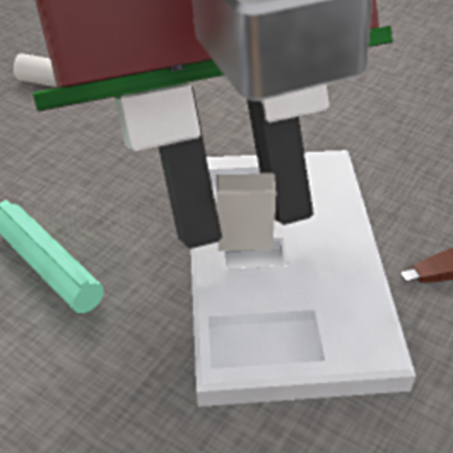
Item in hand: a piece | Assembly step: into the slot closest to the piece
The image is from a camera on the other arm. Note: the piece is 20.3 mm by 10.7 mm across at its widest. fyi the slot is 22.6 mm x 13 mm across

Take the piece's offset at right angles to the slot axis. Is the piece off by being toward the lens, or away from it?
Toward the lens, 2.6 mm.
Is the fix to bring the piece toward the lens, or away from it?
Away from the lens, 2.6 mm.
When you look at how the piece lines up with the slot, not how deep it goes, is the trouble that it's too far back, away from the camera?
No
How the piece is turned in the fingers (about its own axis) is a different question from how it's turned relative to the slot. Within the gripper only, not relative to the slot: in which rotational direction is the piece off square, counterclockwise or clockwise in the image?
Clockwise
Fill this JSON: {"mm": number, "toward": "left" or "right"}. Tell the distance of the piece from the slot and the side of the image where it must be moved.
{"mm": 3.5, "toward": "right"}
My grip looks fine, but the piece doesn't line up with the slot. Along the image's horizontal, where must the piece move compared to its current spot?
To the right of it.
